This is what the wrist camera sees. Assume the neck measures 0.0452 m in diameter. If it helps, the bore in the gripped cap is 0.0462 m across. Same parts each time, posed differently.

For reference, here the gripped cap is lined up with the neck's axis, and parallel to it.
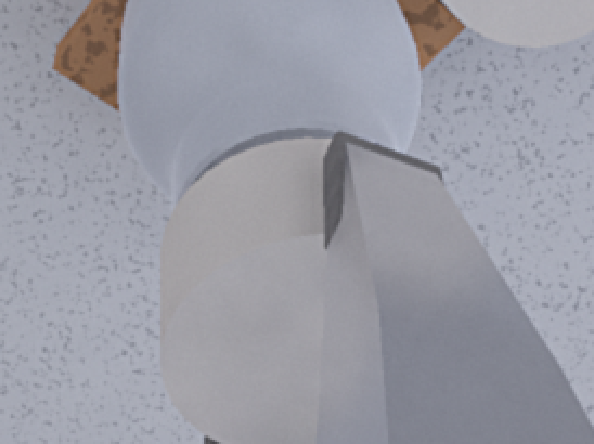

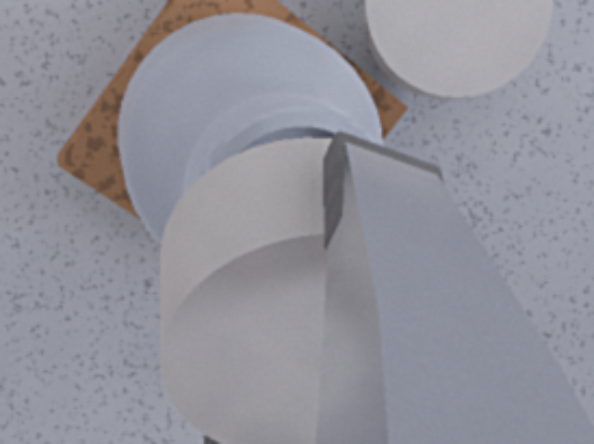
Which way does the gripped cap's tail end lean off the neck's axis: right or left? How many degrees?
left, 6°

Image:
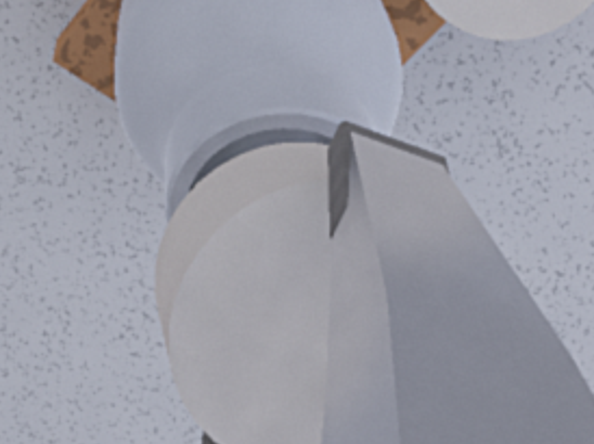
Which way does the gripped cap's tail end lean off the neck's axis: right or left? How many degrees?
right, 9°

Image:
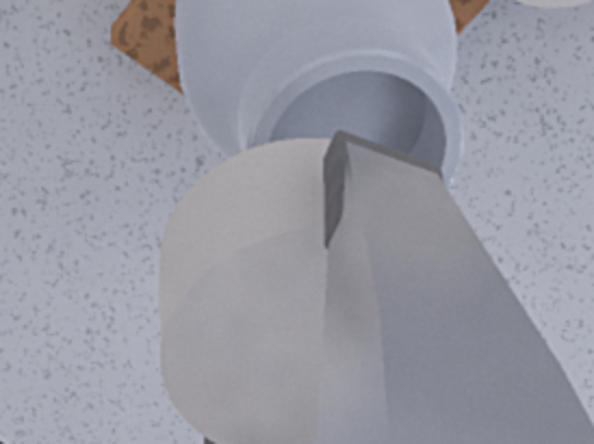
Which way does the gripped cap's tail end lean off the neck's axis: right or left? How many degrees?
left, 1°

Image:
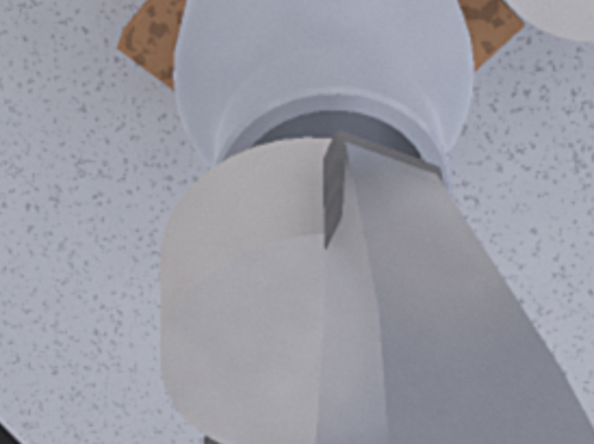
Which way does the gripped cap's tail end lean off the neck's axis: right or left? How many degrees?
right, 6°

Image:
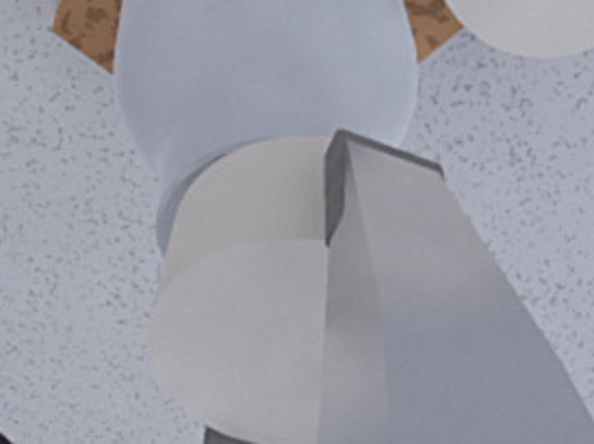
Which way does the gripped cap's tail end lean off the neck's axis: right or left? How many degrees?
left, 7°

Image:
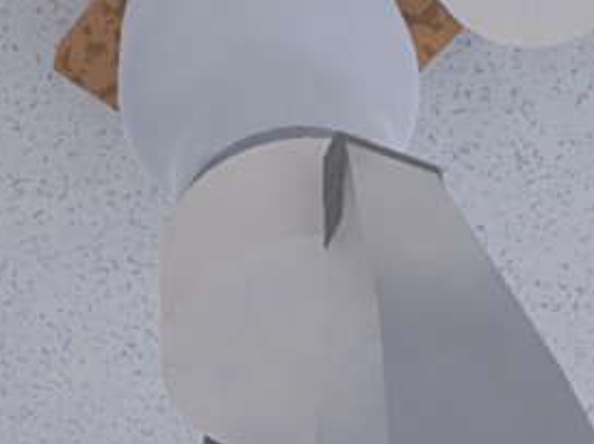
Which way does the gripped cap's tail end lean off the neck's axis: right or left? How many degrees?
0°
